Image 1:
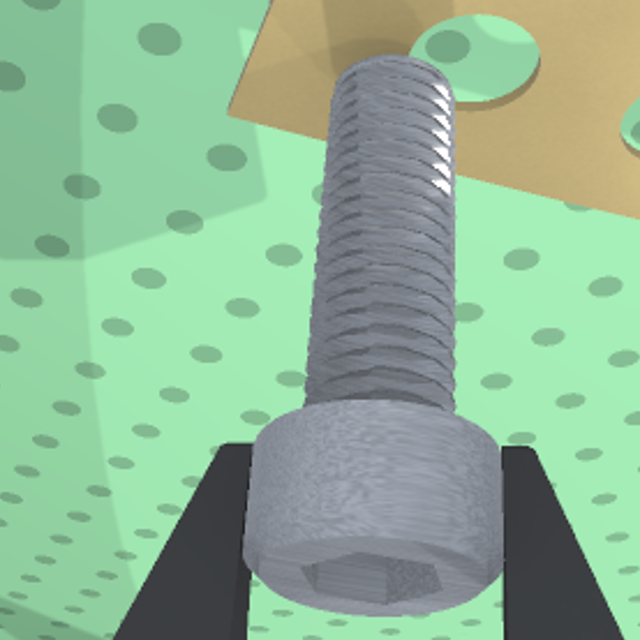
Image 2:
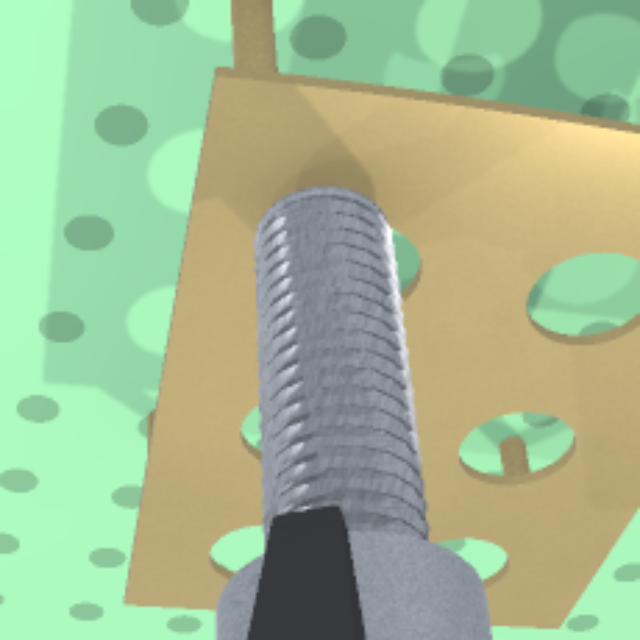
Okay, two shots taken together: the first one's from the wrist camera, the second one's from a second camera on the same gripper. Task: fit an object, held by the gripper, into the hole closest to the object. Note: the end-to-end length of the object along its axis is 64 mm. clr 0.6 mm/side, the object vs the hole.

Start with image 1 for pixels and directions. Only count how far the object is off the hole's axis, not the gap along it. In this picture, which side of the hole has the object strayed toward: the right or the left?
It has strayed toward the left.

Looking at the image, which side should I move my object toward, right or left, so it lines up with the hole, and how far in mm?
Right, 10.6 mm

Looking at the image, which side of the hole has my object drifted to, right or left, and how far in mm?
Left, 10.6 mm

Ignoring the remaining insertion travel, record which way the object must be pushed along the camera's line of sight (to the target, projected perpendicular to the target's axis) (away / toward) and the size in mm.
Toward, 1.4 mm

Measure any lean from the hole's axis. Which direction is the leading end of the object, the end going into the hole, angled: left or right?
right

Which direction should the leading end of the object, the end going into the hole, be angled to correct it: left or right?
left
